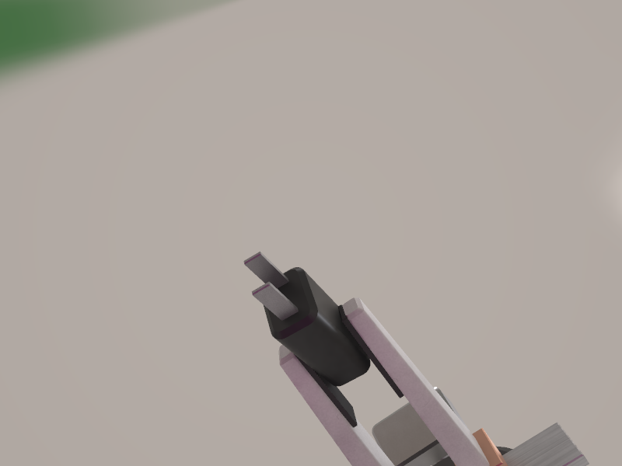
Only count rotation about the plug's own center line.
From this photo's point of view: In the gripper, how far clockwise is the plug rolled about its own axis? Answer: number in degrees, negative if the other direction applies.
+5.7
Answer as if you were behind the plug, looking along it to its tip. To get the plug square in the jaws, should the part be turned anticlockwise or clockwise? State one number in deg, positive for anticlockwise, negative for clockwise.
-5.7
